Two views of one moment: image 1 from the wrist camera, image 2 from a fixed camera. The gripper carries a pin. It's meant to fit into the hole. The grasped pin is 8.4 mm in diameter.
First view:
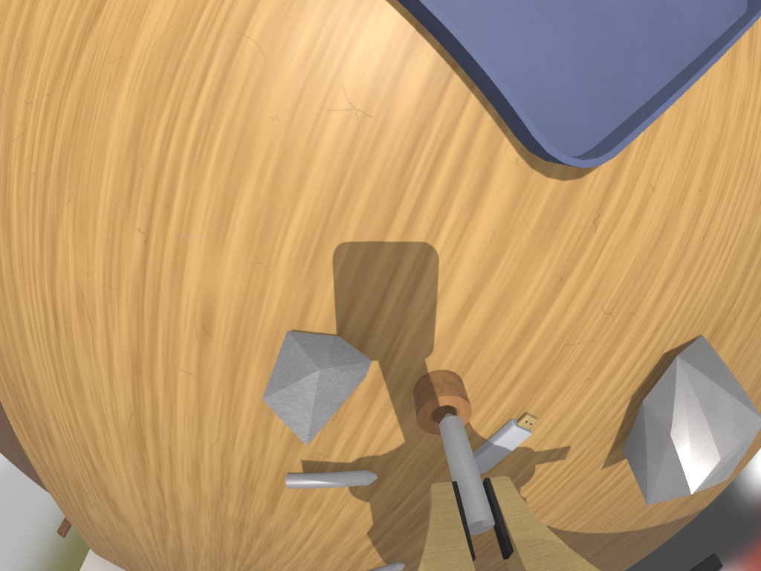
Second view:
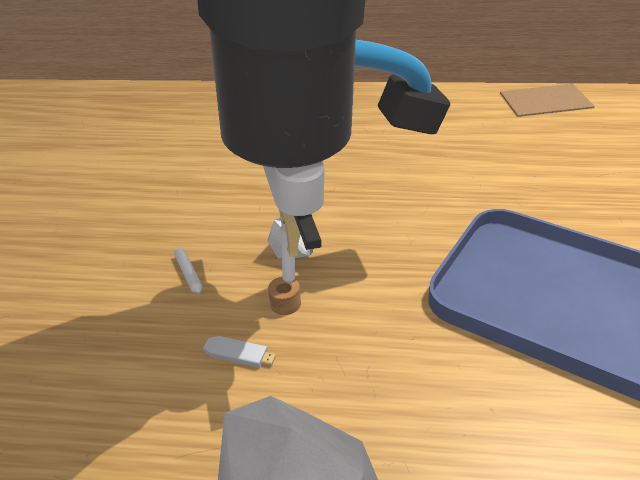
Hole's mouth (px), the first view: (444, 416)
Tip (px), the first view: (448, 415)
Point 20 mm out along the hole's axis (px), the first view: (453, 456)
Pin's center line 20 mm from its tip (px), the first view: (459, 455)
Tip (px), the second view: (289, 282)
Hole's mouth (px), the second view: (283, 287)
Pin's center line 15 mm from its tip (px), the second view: (288, 266)
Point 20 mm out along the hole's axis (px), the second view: (281, 265)
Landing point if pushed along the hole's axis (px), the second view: (289, 286)
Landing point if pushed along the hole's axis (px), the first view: (446, 409)
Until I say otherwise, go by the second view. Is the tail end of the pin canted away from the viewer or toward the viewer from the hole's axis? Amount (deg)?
1° toward
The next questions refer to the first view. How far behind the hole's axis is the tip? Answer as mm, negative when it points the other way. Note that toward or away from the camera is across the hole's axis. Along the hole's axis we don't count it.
-3.7
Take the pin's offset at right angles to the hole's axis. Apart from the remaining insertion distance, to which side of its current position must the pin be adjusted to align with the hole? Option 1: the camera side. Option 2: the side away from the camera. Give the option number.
2
